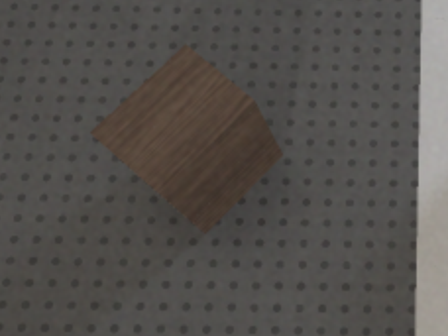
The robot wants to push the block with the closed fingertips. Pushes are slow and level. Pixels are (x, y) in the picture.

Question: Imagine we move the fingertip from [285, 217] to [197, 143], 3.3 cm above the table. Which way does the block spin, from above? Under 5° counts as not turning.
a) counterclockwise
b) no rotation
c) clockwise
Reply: b
